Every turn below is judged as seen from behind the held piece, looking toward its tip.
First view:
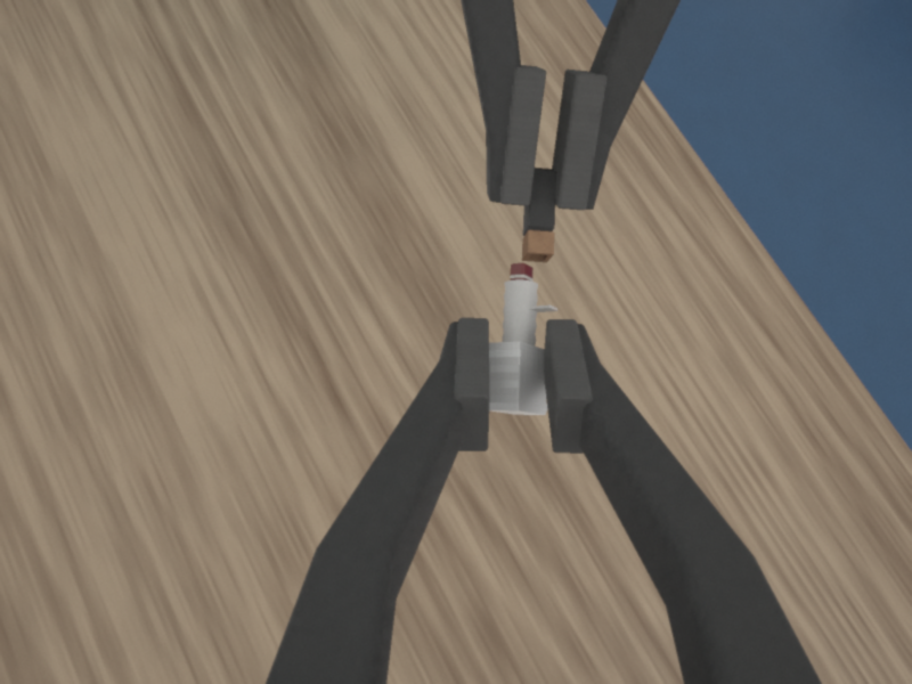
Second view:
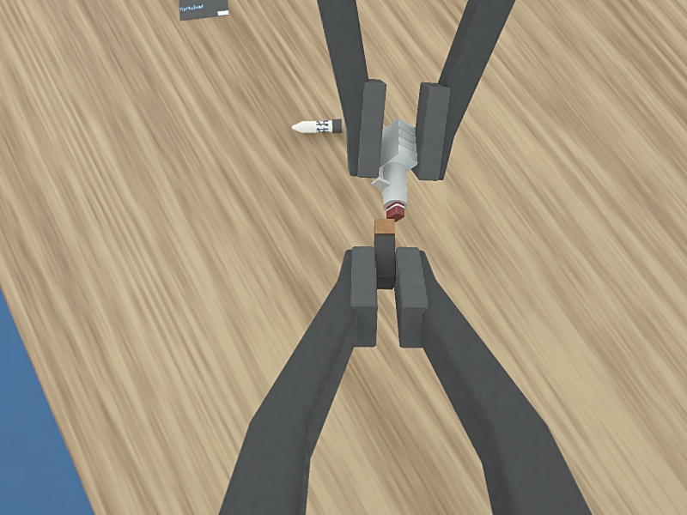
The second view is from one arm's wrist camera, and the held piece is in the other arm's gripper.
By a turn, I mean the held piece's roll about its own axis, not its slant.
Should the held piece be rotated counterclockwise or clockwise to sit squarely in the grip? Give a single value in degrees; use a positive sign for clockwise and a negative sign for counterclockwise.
31
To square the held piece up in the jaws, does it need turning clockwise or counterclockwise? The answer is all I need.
clockwise
